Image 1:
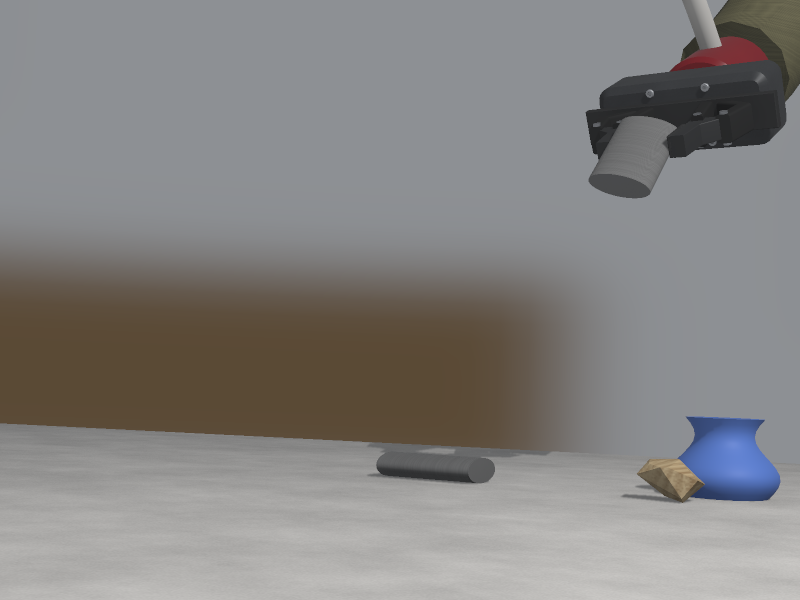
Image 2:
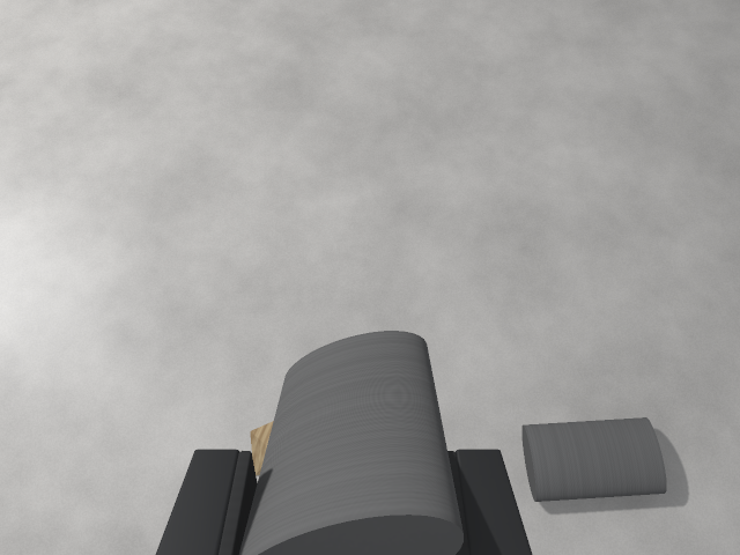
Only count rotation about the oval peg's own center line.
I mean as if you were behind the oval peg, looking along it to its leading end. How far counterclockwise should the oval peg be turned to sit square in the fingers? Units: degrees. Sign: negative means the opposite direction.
-18
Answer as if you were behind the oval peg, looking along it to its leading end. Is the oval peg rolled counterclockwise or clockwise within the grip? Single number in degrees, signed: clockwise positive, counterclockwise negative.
-18
